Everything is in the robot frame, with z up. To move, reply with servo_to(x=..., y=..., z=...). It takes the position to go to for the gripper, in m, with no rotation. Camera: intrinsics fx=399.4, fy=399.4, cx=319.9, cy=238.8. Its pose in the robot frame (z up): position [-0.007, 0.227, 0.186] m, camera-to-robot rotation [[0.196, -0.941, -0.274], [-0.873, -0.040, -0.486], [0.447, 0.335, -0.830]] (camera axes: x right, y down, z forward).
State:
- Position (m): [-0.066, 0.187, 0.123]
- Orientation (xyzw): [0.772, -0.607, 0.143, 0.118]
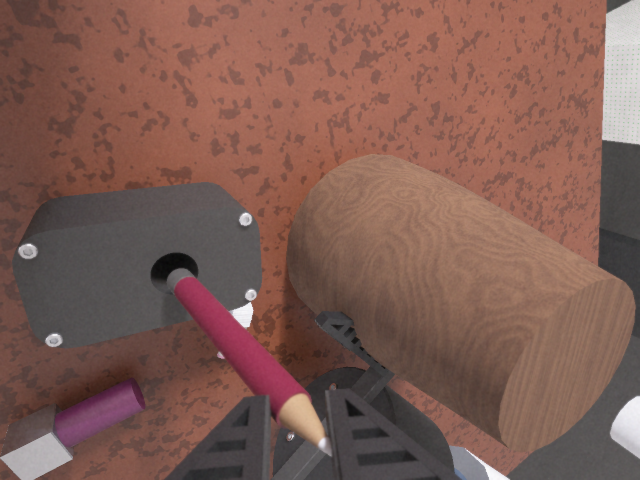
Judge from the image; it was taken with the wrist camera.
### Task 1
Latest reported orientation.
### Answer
[0.772, -0.607, 0.143, 0.118]
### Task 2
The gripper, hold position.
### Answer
servo_to(x=-0.066, y=0.187, z=0.123)
